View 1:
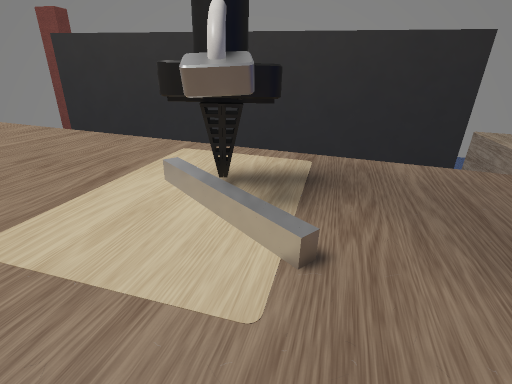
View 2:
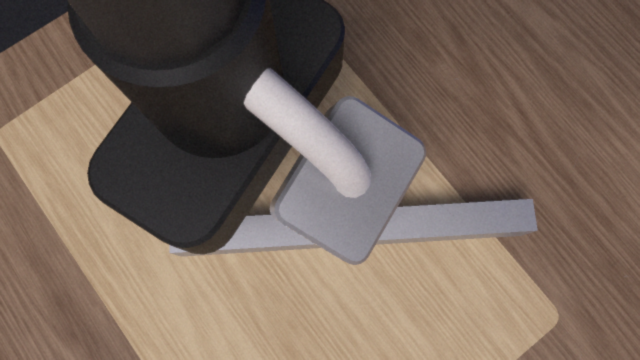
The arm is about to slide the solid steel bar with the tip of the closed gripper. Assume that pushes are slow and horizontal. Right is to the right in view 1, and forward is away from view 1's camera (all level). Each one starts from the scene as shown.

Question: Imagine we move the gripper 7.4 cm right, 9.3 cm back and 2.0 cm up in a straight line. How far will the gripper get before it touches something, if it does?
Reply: All the way

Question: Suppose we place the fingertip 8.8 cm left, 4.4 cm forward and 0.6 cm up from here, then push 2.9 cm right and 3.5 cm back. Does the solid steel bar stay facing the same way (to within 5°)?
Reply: Yes.

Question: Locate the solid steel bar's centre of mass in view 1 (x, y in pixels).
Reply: (220, 197)
